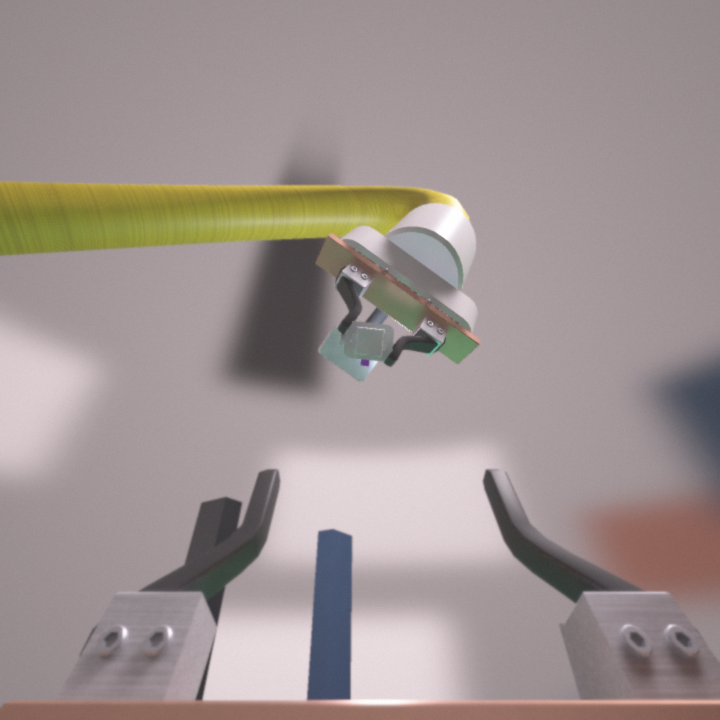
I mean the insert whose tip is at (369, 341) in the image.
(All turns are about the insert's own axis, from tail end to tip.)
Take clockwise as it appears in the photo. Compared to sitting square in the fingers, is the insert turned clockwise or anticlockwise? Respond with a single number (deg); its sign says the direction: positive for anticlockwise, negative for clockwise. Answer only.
29
